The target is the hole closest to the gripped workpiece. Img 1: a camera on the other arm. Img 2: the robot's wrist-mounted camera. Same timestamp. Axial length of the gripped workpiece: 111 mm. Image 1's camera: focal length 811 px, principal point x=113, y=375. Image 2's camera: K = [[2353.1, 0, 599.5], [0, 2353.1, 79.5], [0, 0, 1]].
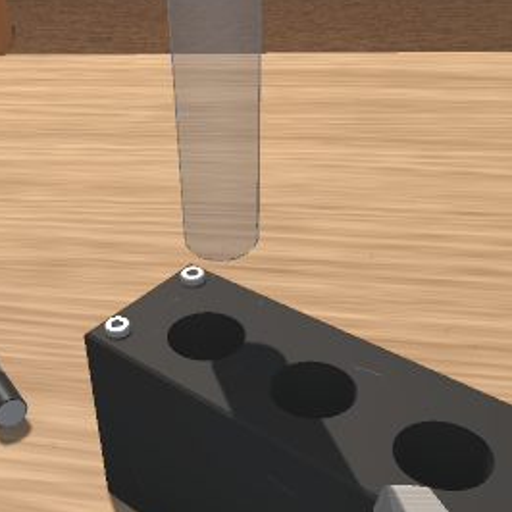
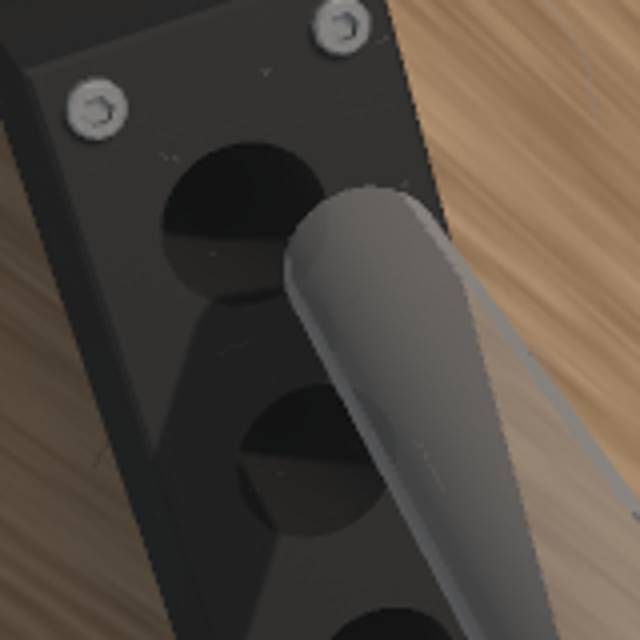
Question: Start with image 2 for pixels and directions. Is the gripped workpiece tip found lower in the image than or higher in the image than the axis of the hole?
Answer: Higher

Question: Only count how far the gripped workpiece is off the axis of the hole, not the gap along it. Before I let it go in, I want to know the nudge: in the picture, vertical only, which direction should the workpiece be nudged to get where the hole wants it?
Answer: Down

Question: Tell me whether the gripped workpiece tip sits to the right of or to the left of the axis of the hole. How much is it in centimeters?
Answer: 0.60 cm right

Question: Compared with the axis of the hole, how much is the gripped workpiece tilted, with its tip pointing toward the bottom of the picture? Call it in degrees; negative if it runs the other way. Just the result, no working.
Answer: -3

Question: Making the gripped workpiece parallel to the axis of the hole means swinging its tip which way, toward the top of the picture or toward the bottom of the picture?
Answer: Down

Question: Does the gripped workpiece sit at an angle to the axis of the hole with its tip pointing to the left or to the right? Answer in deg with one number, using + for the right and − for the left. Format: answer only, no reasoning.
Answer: 4

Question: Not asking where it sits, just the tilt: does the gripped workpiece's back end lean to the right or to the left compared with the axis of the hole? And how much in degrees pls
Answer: 4° left
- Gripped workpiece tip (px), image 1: x=221, y=240
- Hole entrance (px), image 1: x=206, y=335
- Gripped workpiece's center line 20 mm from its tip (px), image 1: x=218, y=154
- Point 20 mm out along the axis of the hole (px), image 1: x=203, y=257
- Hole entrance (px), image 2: x=245, y=224
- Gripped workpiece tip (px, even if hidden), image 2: x=362, y=259
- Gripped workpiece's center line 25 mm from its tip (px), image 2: x=431, y=370
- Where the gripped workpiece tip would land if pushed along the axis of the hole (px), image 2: x=303, y=197
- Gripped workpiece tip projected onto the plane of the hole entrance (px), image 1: x=222, y=320

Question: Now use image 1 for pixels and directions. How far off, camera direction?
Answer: 5.2 mm too far from the camera.

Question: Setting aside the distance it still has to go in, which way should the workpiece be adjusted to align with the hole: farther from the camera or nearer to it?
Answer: Nearer
